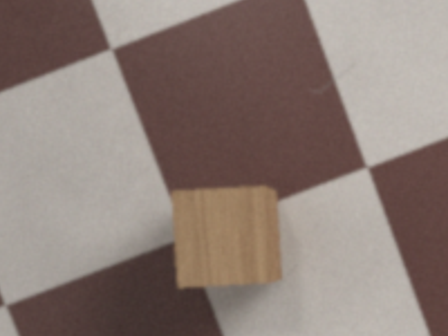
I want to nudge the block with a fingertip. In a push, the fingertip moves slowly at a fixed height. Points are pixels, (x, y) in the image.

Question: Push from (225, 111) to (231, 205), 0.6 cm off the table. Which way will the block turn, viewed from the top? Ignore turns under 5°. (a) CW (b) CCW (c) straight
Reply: c
